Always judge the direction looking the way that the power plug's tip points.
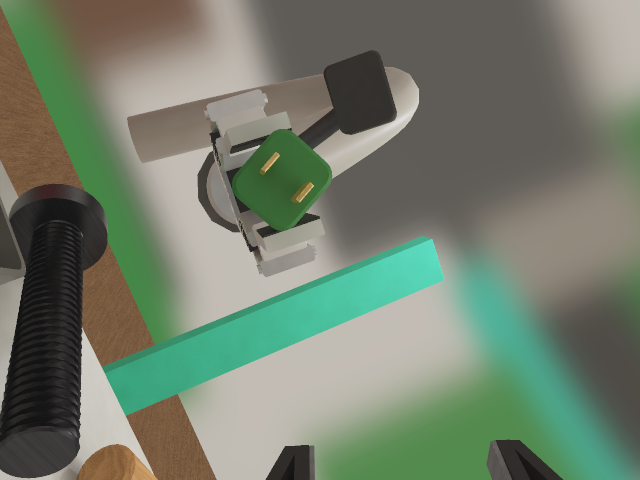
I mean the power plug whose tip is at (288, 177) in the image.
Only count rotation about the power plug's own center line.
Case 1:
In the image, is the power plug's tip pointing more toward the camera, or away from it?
toward
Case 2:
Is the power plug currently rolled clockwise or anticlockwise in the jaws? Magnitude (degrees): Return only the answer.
clockwise, 30.9°
